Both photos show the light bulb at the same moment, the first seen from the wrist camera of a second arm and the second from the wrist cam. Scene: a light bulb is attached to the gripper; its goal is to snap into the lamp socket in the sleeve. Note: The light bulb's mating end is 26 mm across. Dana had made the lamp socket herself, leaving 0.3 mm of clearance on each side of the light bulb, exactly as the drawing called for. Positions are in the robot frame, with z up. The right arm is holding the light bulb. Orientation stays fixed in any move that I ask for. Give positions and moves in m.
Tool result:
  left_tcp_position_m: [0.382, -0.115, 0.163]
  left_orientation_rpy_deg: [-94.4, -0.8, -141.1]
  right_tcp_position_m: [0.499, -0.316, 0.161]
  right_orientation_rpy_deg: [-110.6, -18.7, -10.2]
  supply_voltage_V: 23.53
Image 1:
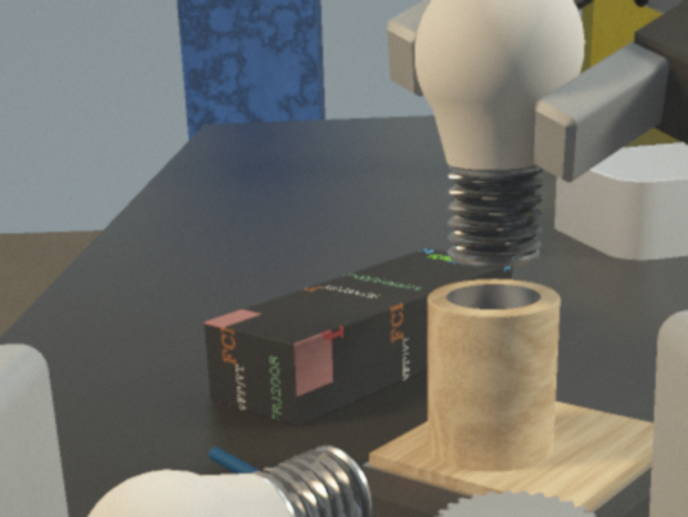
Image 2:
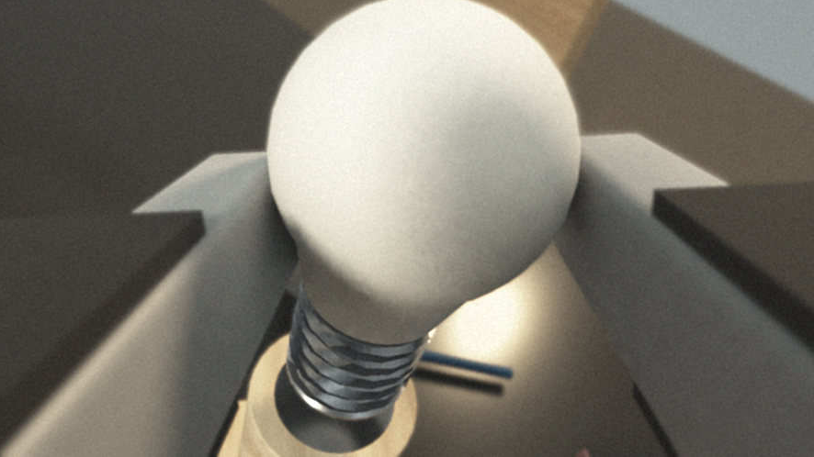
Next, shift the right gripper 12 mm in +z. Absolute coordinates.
[0.499, -0.316, 0.173]

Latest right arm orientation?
[-110.6, -18.7, -10.2]
